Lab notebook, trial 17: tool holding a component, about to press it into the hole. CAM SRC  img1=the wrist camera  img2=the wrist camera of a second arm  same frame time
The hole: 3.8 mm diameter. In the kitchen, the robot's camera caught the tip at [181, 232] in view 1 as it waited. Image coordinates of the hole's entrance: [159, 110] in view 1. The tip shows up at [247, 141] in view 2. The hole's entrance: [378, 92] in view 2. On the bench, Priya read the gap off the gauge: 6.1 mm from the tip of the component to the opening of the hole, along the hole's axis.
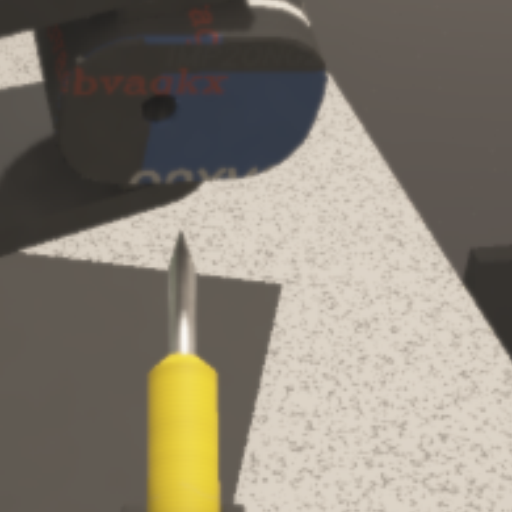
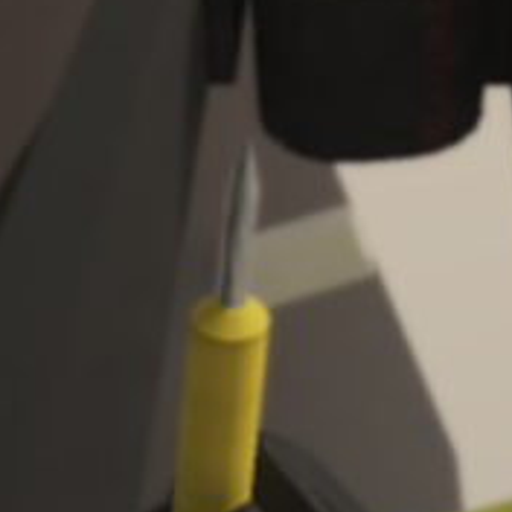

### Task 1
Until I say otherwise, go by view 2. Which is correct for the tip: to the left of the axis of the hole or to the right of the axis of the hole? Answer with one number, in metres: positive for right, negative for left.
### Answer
-0.012
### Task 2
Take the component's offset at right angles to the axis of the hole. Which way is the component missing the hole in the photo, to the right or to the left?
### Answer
It's missing it to the left.
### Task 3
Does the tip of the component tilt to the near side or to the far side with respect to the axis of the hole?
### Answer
far side
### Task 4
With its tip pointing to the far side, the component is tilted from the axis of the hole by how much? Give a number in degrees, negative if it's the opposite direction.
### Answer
+10.9
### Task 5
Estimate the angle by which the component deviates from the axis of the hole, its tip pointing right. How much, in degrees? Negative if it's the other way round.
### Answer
+7.6
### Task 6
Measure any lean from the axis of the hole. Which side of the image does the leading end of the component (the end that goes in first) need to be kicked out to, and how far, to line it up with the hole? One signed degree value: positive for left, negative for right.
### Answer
7.6°
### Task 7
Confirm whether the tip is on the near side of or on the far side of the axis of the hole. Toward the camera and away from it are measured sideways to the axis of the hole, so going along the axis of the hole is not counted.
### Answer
far side
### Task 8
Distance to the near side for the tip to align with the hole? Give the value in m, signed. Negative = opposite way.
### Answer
+0.002
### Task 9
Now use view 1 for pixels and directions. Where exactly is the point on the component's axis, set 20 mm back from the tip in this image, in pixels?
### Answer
[182, 398]
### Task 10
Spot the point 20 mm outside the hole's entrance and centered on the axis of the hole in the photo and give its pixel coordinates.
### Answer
[202, 266]
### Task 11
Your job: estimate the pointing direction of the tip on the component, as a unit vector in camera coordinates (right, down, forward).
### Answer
[0.00, -0.95, 0.32]
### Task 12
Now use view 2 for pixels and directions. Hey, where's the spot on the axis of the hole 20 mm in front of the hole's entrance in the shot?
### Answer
[379, 275]
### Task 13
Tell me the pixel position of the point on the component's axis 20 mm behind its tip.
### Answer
[227, 342]
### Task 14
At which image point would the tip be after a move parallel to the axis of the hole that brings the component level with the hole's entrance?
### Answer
[244, 83]
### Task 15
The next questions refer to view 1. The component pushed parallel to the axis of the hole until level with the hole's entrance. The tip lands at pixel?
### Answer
[169, 190]
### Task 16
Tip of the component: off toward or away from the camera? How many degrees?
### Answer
Toward, 4.3°
